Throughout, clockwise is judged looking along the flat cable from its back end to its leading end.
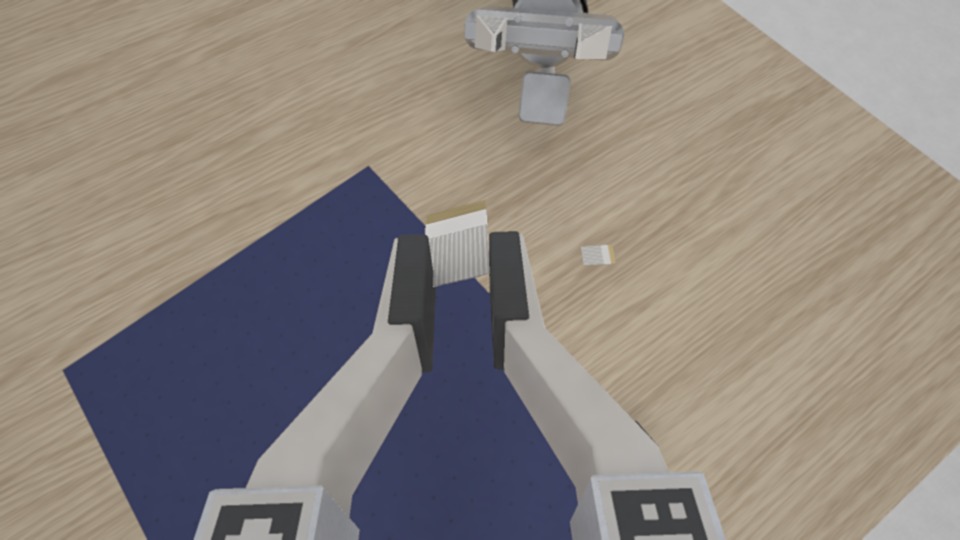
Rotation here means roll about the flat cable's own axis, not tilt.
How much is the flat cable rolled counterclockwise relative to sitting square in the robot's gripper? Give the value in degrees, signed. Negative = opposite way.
16
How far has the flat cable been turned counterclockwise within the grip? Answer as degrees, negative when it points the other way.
16
